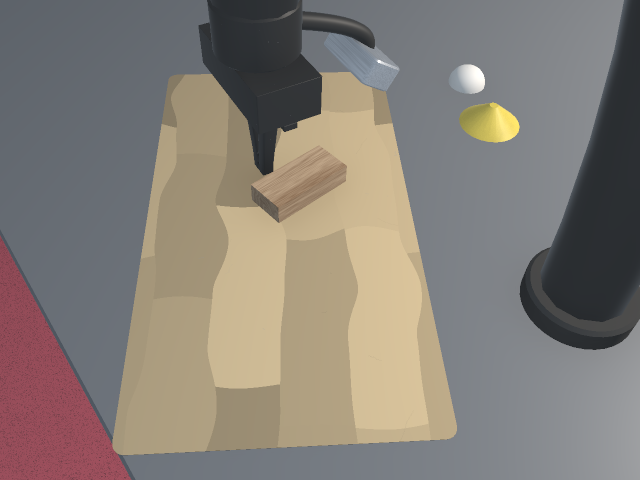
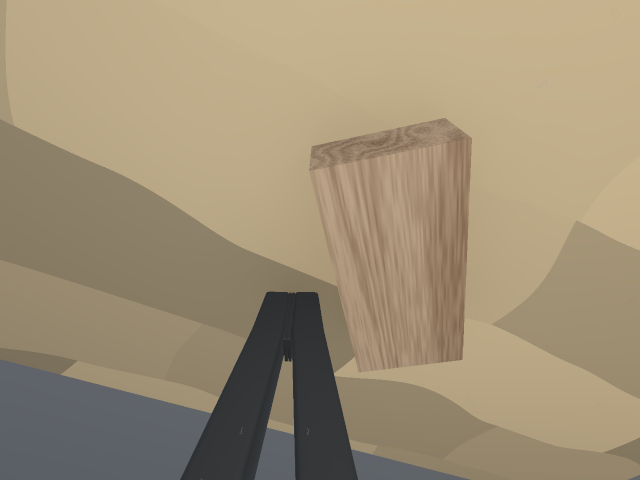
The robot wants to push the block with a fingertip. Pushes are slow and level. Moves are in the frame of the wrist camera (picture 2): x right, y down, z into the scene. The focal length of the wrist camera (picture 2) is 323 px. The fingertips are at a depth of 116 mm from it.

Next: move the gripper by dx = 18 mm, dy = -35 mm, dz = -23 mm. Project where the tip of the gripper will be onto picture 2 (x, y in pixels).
(347, 199)

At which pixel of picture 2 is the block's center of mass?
(395, 264)

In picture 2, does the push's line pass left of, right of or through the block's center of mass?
Left of it

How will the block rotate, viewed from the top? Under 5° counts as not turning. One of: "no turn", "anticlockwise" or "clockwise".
clockwise
